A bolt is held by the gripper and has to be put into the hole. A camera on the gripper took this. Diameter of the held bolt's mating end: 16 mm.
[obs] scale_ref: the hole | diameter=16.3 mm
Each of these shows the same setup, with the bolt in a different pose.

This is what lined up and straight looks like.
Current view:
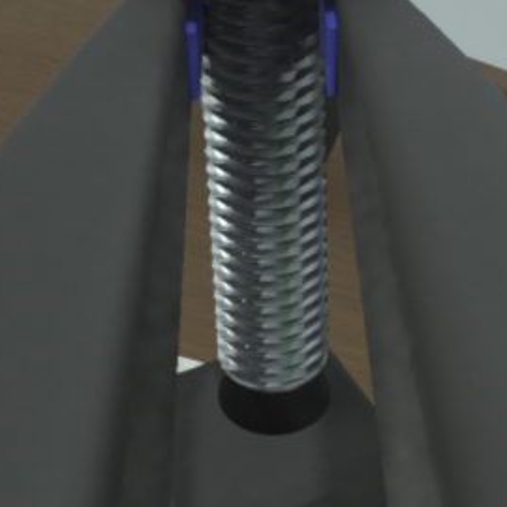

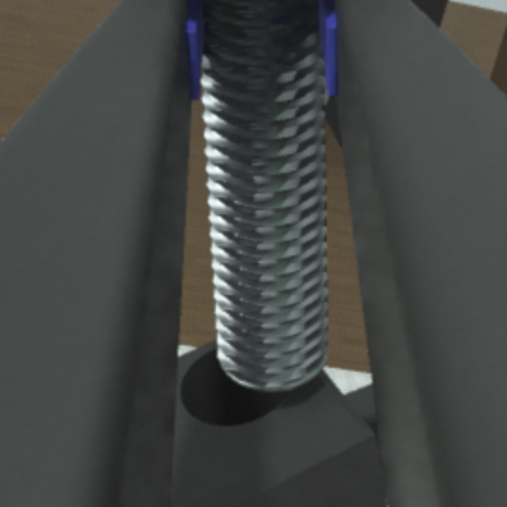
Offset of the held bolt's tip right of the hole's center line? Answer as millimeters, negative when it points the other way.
6
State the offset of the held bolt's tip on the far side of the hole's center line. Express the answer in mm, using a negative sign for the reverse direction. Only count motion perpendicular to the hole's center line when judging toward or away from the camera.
-1
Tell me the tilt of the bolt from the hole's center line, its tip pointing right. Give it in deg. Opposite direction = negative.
-8
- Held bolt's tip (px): (273, 354)

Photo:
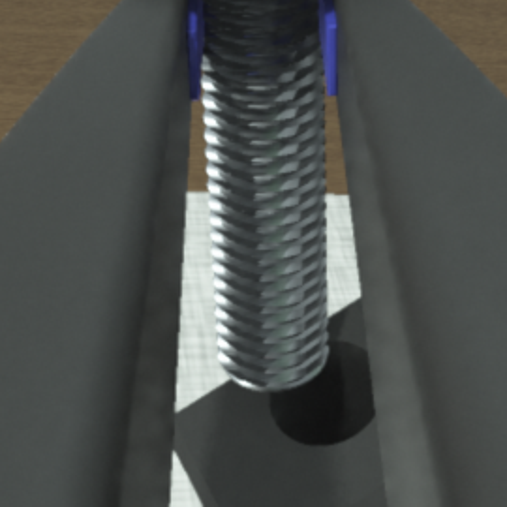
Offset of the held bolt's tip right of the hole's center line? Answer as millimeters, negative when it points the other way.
-5
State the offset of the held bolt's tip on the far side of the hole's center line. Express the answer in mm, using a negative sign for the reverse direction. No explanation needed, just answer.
7
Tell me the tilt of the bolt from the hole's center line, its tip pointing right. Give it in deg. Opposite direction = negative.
-17
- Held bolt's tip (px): (273, 354)

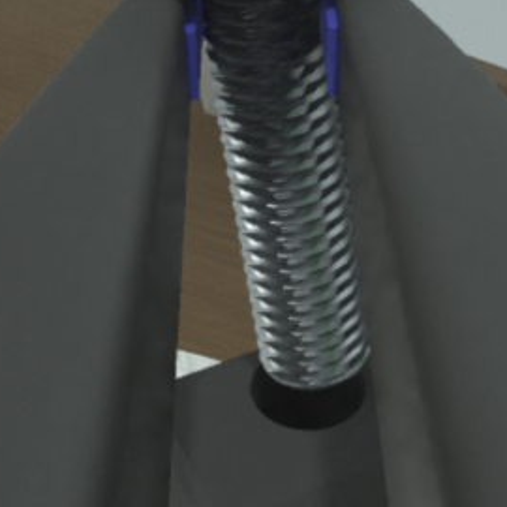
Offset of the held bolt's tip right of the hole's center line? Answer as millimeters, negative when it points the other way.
1
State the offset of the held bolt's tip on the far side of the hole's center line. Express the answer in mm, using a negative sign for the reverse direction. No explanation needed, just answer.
3
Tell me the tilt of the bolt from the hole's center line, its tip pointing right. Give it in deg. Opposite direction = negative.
6
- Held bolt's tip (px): (315, 352)
